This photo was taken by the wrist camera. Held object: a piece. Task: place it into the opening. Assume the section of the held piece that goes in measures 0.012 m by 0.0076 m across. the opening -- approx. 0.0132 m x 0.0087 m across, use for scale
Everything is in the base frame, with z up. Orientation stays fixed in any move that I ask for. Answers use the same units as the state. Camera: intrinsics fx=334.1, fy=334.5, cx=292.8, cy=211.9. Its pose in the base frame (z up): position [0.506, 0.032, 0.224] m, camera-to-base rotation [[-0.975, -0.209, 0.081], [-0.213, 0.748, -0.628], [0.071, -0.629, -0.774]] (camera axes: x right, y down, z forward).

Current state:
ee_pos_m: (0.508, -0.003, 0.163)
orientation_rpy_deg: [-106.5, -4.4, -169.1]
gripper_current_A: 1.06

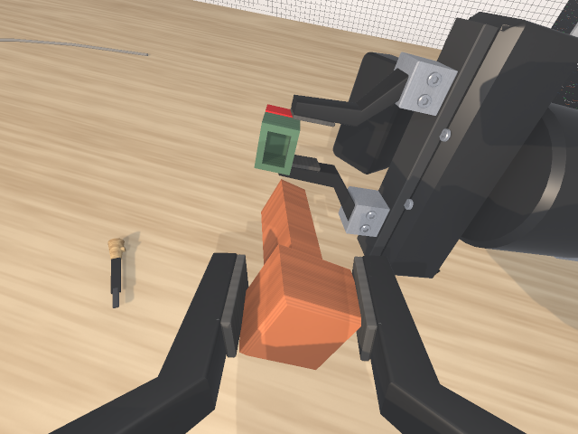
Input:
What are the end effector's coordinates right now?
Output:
(0.508, -0.003, 0.163)

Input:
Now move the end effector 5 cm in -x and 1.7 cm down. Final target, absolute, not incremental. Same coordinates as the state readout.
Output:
(0.458, -0.003, 0.146)

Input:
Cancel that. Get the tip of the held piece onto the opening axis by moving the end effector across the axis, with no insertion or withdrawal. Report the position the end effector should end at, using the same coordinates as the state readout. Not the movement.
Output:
(0.512, -0.002, 0.162)
